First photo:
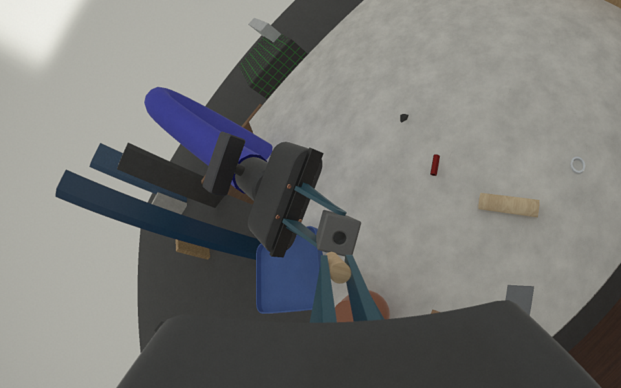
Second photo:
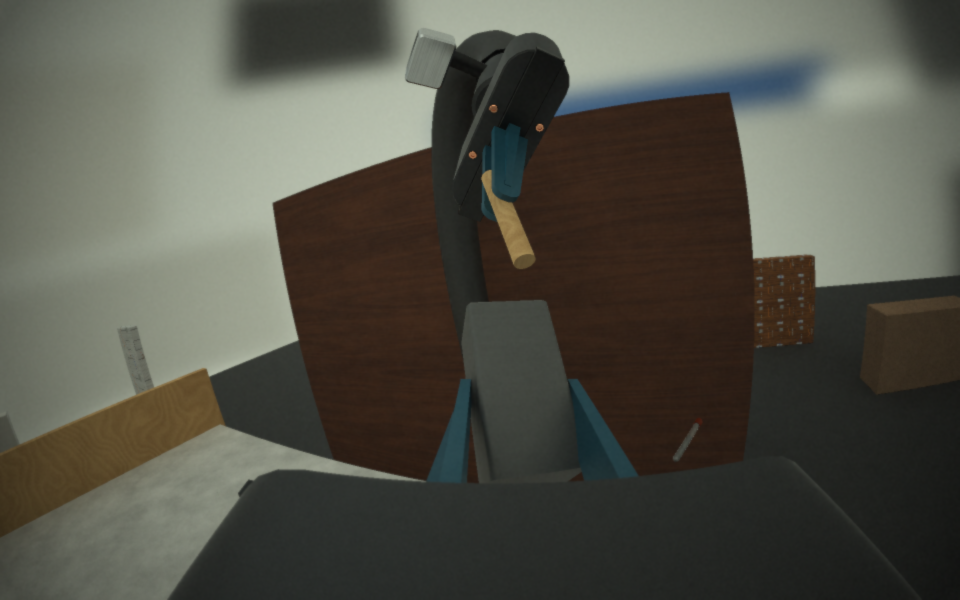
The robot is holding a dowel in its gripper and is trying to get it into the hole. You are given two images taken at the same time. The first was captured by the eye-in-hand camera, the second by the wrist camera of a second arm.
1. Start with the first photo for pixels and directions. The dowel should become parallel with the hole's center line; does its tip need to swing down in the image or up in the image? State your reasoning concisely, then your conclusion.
Tip at (331, 259)
50 mm back along its center line: (338, 270)
If it were straight, that would be at (339, 283)
The difference has a component of 12.0 px up in the image
At about 2.03 px/mm, that's 12.0 / 2.03 = 5.9 mm
Its rear end leans asin(5.9 / 50) = 7° that way, so its tip points down in the image
Final answer: Up

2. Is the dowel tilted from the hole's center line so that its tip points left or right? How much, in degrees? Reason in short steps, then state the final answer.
Tip at (331, 259)
50 mm back along its center line: (338, 270)
If it were straight, that would be at (339, 283)
The difference has a component of 0.7 px left
At about 2.15 px/mm, that's 0.7 / 2.15 = 0.3 mm
Its rear end leans asin(0.3 / 50) = 0° that way
Final answer: 0°

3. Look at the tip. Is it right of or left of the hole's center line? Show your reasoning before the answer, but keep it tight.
Tip at (331, 259), hole at (339, 238)
Gap along the axis ≈ 25.6 mm
Pushed straight in, it lands at (328, 251)
Its miss has a component of 10.9 px left
Scale that way ≈ 1.33 px/mm
Offset = 10.9 / 1.33 = 8.2 mm
Final answer: Left

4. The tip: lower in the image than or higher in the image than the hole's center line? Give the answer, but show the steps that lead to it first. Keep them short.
Tip at (331, 259), hole at (339, 238)
Gap along the axis ≈ 25.6 mm
Pushed straight in, it lands at (328, 251)
Its miss has a component of 12.9 px down in the image
Scale that way ≈ 1.31 px/mm
Offset = 12.9 / 1.31 = 9.8 mm
Final answer: Lower

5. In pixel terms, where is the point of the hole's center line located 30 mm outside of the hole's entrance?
(345, 245)

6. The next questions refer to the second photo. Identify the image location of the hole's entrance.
(505, 321)

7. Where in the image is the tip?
(524, 261)

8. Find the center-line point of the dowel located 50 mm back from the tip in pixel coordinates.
(494, 185)

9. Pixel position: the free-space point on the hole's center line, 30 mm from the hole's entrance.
(493, 262)

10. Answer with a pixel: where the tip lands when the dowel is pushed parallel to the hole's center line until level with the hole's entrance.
(537, 311)
